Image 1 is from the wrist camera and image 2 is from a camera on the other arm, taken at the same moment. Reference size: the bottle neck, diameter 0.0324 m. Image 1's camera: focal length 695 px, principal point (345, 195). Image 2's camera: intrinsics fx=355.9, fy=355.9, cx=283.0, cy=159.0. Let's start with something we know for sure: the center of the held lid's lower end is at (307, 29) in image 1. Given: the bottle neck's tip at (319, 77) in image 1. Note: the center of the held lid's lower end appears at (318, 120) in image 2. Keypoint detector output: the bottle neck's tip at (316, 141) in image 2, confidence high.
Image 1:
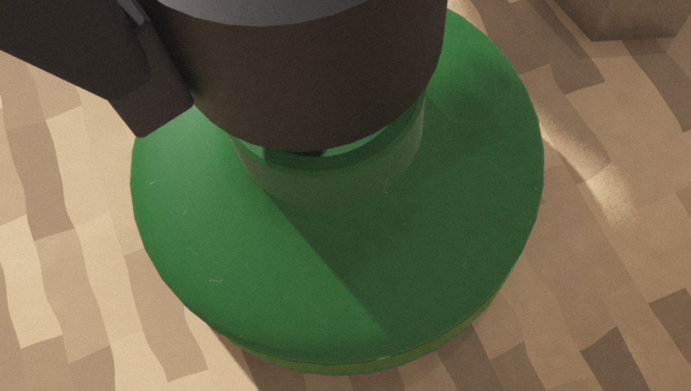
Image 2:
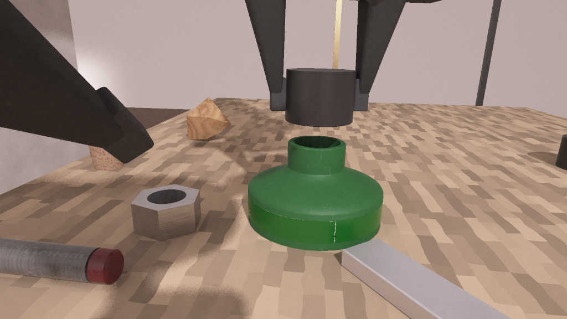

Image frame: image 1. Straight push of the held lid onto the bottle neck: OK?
Yes. It's lined up and straight, so slide it straight on.
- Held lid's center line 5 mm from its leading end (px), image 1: (302, 7)
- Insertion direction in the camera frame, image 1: [0.07, 0.37, 0.93]
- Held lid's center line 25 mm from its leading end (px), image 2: (320, 73)
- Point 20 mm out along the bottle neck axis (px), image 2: (318, 105)
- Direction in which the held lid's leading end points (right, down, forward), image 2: [-0.02, 0.96, 0.29]
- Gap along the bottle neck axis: 12.1 mm
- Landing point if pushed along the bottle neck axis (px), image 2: (317, 141)
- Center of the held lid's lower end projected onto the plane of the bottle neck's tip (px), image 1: (316, 76)
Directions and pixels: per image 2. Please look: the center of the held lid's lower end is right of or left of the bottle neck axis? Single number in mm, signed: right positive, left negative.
+0.3
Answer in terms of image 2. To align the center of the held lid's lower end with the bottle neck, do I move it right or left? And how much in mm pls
Left, 0.3 mm
